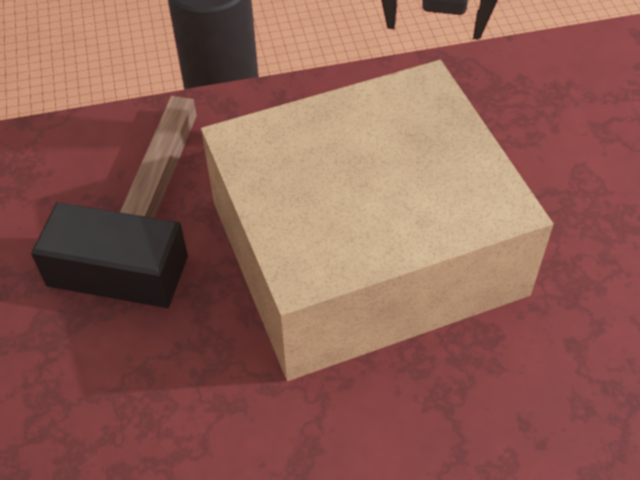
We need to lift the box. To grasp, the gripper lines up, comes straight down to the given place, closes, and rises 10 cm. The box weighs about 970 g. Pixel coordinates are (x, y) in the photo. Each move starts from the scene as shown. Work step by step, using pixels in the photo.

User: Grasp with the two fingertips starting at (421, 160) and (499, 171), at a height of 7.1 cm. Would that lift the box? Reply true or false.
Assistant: Way in: a finger hits the box at (422, 145).
Answer: false

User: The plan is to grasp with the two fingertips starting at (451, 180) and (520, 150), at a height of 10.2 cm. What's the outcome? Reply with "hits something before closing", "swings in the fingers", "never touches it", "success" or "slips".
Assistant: Way in: clear.
Between the pads: nothing. They close 0.6 cm short of it.
Answer: never touches it
